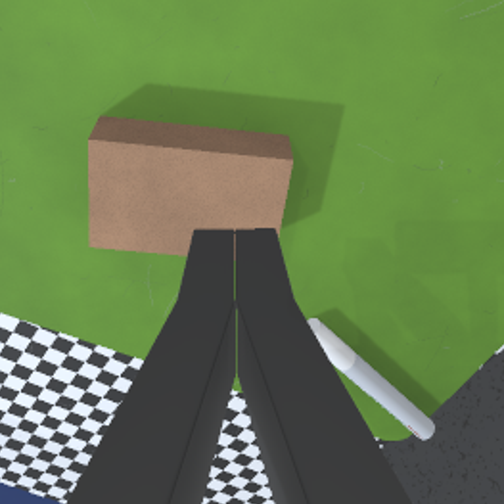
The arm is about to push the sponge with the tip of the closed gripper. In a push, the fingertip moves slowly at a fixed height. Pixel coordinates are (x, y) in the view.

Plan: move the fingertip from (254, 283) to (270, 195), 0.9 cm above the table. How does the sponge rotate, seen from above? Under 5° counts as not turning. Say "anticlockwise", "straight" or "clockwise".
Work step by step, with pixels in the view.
In the view, it goes mostly up.
The center of mass is at (188, 191). Projected to the push's height, it's at (189, 186).
The push's line passes right of the center of mass.
Pushing up, right of the center of mass, turns it counterclockwise.
Answer: anticlockwise
